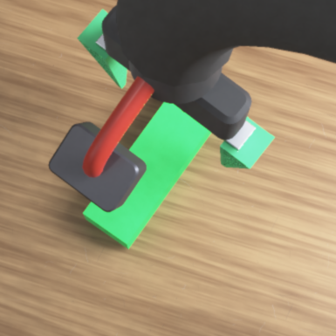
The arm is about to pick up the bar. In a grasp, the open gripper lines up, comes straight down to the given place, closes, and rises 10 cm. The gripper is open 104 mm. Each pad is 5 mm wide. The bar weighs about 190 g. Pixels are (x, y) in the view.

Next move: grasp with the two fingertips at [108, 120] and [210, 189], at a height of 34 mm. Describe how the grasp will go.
The fingers miss it, and close on air.
